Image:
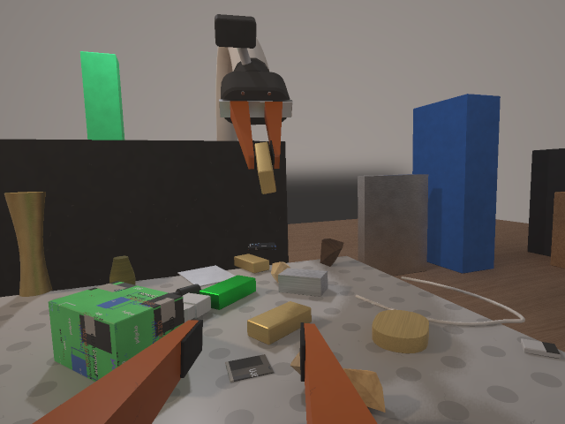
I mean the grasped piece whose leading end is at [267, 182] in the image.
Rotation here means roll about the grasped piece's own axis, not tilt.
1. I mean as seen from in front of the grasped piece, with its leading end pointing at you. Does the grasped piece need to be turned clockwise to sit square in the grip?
yes
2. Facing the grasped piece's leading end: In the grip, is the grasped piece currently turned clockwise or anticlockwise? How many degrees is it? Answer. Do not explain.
10° anticlockwise
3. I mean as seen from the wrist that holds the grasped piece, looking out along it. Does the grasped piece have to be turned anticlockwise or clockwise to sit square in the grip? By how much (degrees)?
10° anticlockwise
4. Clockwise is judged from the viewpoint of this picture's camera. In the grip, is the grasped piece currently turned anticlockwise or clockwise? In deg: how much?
10° anticlockwise
